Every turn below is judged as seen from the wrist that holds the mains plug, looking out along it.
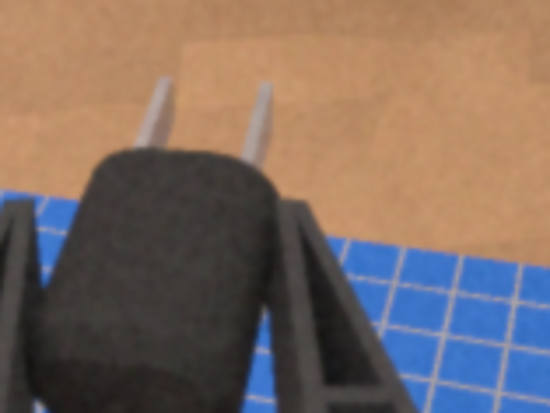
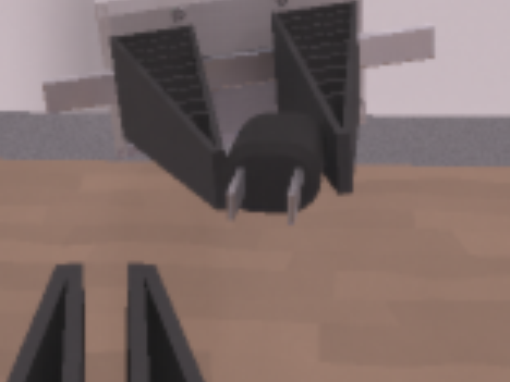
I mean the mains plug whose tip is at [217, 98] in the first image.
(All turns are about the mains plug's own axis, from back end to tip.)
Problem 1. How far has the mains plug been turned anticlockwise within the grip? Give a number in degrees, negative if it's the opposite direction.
6
